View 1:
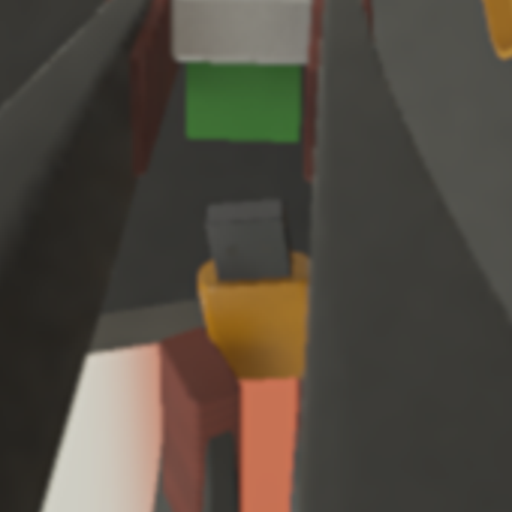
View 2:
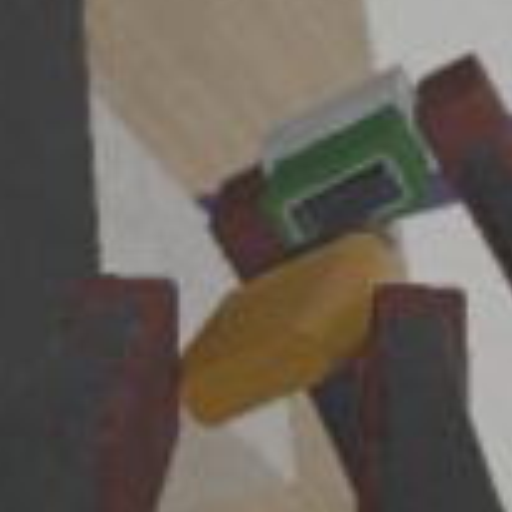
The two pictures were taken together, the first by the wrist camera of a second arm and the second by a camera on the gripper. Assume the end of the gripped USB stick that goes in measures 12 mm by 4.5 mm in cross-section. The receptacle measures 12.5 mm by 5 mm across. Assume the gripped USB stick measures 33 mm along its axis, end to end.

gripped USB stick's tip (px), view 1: (245, 210)
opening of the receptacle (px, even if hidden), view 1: (245, 124)
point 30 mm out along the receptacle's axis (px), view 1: (245, 290)
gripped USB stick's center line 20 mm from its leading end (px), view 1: (262, 308)
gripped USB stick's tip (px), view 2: (336, 249)
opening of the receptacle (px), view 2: (345, 202)
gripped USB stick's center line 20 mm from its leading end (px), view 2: (289, 322)
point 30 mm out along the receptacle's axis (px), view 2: (329, 309)
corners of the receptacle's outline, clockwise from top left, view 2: (285, 209), (384, 158), (406, 196), (307, 246)
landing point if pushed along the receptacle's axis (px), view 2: (344, 197)
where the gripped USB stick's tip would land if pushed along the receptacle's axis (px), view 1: (245, 122)
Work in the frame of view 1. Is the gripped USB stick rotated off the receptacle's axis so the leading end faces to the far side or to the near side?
near side
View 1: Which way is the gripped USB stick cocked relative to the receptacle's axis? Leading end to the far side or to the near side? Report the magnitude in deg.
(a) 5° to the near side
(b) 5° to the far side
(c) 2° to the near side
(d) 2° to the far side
a
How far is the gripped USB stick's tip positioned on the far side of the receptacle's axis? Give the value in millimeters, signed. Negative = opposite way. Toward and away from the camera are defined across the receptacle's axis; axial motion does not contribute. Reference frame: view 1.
1
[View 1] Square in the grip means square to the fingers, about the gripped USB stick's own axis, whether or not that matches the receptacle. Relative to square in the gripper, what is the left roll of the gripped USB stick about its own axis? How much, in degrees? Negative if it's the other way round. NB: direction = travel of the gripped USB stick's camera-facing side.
30
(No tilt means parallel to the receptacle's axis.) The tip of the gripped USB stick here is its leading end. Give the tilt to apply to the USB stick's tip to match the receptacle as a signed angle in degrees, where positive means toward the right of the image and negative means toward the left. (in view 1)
+8°
